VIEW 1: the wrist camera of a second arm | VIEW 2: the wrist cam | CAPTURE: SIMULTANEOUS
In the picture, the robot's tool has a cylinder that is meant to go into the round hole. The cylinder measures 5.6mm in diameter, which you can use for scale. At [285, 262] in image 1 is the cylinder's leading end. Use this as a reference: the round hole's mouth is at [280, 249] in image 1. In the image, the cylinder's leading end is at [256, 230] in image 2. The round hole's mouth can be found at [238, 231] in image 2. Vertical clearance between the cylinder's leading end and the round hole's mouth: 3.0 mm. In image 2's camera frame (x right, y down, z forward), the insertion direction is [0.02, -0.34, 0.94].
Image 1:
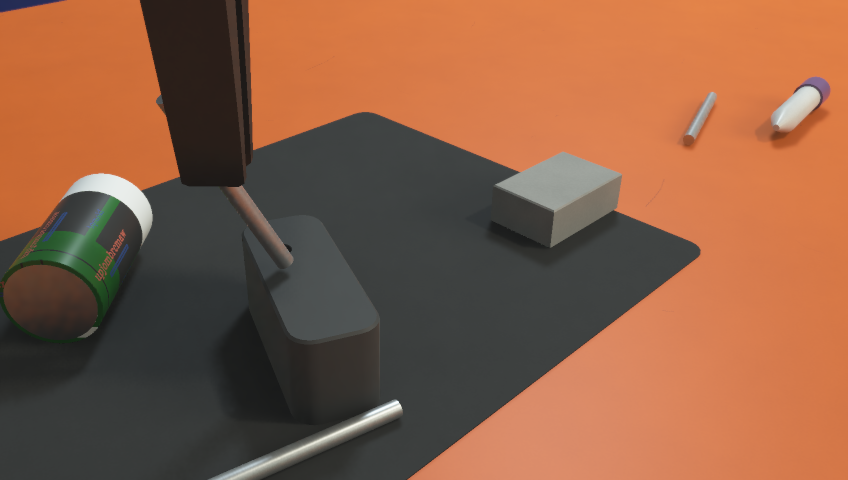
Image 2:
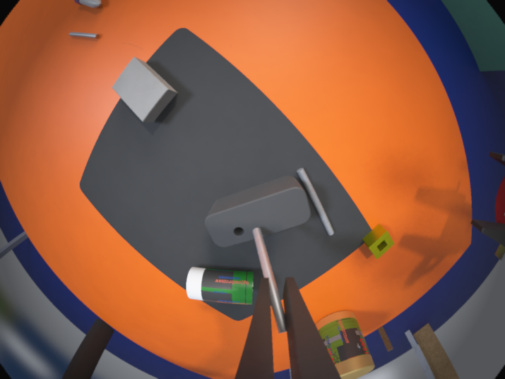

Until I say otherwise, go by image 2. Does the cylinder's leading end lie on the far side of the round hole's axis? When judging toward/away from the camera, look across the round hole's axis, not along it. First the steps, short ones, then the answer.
Image 2: tip at [256, 230], round hole at [238, 231]
Image 1: tip at [285, 262], round hole at [280, 249]
Let g be the gap along the axis, d the offset away from image 2's camera, and s the offset to the right in image 2
s ≈ 11.9 mm
In image 2 it looks -2.9 mm out along the axis: 0.52 g + 0.85 d - 0.07 s = -2.9
In image 1 it looks -4.0 mm out along the axis: 0.85 g + 0.12 d - 0.51 s = -4.0
Solving: g = 3.0 mm, d = -4.3 mm
Answer: no
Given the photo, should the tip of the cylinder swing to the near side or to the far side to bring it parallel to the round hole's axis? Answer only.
far side
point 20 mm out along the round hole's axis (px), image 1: [276, 195]
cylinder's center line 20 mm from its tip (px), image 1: [254, 219]
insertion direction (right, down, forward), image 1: [-0.02, 0.86, 0.51]
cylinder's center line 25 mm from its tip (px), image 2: [265, 263]
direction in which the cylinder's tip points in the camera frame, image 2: [-0.20, -0.67, 0.72]
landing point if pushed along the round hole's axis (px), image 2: [256, 228]
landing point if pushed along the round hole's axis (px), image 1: [286, 270]
